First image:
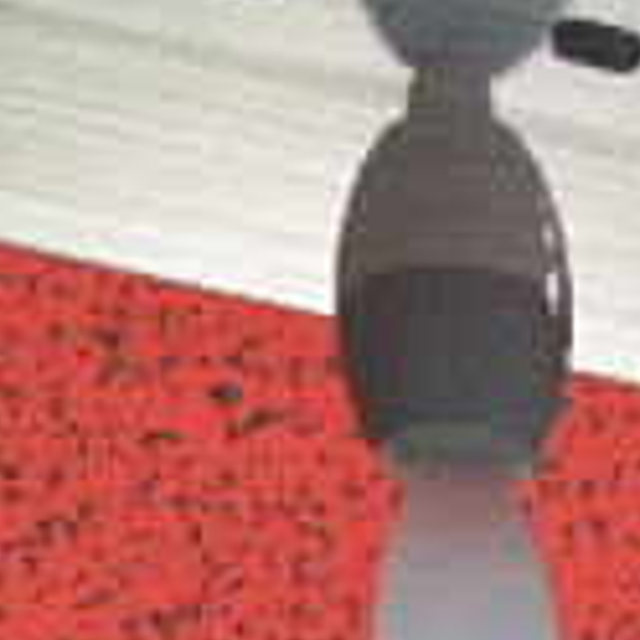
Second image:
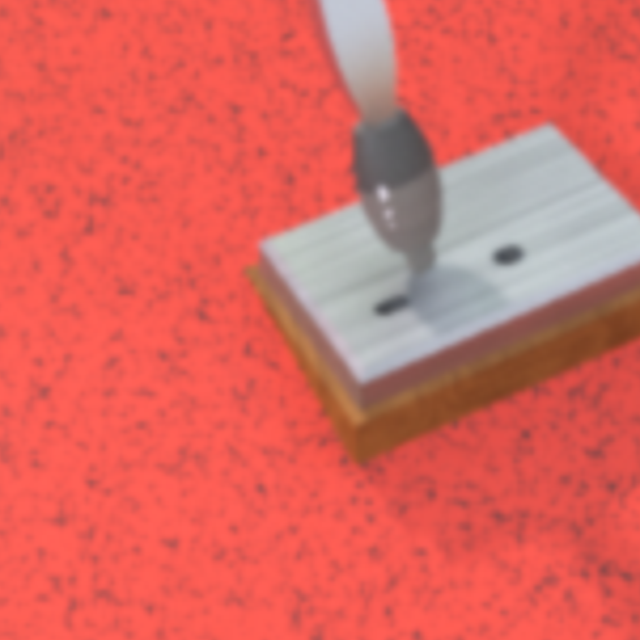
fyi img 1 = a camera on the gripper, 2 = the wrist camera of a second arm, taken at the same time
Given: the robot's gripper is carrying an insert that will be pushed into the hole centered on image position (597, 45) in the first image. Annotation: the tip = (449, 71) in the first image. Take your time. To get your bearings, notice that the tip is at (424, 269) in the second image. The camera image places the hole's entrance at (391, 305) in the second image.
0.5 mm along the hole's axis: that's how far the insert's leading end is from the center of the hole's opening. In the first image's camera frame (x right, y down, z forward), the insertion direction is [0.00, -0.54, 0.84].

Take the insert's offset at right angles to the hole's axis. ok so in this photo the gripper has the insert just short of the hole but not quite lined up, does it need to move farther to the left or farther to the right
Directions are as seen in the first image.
farther to the right

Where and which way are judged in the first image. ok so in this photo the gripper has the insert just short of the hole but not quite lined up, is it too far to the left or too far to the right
too far to the left

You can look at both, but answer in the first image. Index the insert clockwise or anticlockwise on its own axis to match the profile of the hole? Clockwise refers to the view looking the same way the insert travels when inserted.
clockwise

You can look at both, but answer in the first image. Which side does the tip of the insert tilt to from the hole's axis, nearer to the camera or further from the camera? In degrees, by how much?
nearer, 23.2 degrees

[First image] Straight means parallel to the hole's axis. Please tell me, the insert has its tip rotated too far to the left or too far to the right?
Too far to the right.

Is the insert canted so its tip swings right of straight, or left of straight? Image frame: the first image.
Right

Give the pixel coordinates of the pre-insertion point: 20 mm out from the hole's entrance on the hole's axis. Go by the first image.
(621, 199)

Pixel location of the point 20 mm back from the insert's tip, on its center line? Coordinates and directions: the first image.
(453, 339)

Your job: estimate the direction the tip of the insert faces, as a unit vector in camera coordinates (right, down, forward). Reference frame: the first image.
[0.00, -0.83, 0.56]

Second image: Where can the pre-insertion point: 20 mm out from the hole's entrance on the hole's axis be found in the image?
(396, 220)

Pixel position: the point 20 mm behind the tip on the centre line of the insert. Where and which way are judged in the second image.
(392, 164)

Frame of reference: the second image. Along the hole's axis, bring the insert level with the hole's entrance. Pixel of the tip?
(424, 271)

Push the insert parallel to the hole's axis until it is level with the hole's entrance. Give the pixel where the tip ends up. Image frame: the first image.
(449, 67)
